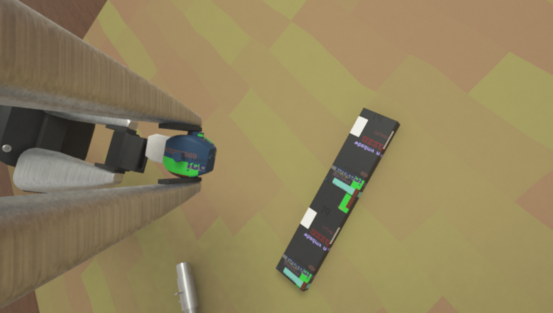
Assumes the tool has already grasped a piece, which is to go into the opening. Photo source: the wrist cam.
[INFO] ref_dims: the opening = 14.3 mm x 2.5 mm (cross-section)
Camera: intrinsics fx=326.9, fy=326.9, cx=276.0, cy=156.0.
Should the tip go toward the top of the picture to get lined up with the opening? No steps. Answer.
No
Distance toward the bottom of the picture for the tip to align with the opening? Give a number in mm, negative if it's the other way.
5
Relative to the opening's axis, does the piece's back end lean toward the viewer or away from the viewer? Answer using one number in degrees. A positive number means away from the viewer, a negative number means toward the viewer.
27
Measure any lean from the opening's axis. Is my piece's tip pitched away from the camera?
No.
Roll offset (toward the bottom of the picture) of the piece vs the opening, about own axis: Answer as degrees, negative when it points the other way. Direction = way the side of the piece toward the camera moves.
11
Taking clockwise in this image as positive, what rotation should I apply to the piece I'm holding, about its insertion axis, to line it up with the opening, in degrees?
+11°
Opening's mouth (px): (143, 155)
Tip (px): (147, 146)
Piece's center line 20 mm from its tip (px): (184, 154)
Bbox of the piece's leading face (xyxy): [145, 136, 150, 155]
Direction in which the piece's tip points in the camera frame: [-0.97, -0.21, 0.15]
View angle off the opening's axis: 33 degrees
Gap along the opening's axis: 1 mm
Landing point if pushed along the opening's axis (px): (146, 145)
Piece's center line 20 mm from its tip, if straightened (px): (171, 151)
